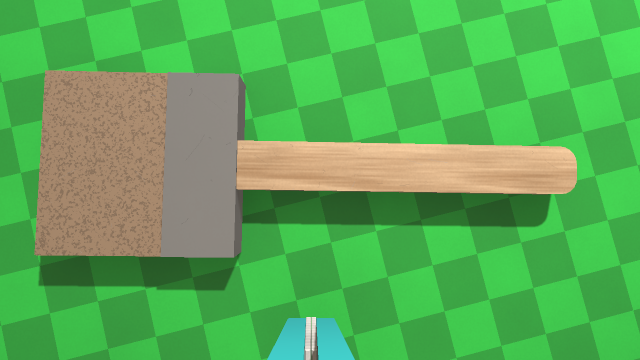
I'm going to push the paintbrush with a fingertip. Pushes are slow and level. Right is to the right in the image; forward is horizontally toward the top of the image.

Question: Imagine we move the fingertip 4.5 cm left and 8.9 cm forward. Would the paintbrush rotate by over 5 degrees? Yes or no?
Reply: No
